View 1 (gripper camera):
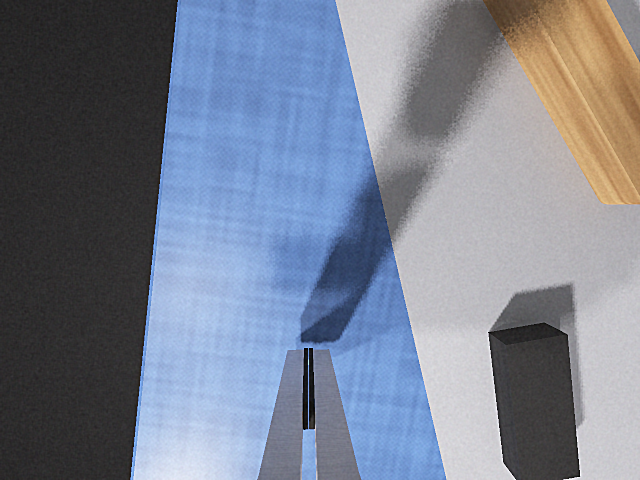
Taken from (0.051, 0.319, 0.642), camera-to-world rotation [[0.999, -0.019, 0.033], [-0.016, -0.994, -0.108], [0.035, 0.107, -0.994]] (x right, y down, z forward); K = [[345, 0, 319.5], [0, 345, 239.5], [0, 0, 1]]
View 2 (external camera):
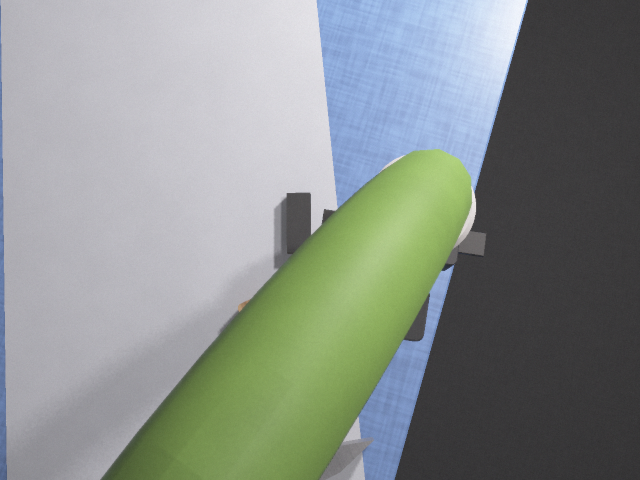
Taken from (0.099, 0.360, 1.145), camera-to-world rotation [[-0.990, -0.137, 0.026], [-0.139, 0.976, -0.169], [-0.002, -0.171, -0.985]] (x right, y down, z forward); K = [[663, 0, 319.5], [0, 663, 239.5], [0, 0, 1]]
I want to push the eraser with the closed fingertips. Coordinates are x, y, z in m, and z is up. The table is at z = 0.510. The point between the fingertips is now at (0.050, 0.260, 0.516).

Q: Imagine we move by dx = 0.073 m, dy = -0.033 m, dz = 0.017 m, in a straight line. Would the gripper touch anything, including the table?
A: No.

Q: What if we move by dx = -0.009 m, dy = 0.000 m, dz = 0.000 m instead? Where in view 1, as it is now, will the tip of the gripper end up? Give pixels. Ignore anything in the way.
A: (284, 358)

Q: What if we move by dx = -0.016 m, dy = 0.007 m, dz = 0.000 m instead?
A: (265, 342)
